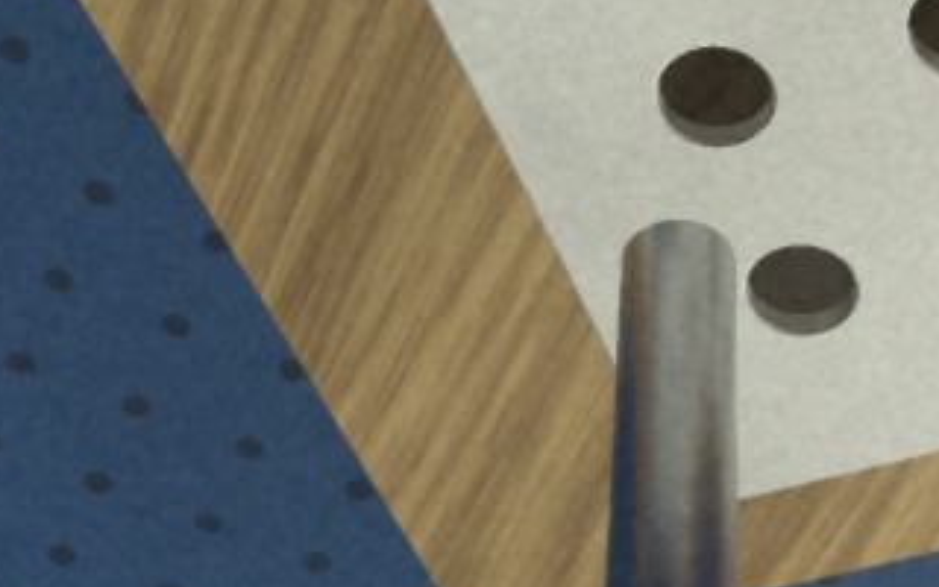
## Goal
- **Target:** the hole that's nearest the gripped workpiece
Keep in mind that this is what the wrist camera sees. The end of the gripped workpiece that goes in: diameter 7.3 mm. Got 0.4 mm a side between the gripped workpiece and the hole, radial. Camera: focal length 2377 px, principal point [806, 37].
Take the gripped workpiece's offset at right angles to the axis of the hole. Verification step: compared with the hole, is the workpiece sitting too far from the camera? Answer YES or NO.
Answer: YES
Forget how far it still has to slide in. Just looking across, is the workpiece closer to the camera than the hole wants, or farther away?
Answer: farther away
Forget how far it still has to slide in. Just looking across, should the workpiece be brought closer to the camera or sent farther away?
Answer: closer
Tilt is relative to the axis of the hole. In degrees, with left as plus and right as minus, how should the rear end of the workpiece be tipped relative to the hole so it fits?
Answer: +3°
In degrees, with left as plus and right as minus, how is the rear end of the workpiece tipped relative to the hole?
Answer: -3°
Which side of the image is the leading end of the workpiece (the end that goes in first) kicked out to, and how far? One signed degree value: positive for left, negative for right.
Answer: 3°
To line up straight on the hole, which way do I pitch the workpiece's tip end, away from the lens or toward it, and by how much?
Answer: Away from the lens, 3°
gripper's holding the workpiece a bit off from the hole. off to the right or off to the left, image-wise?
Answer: to the left
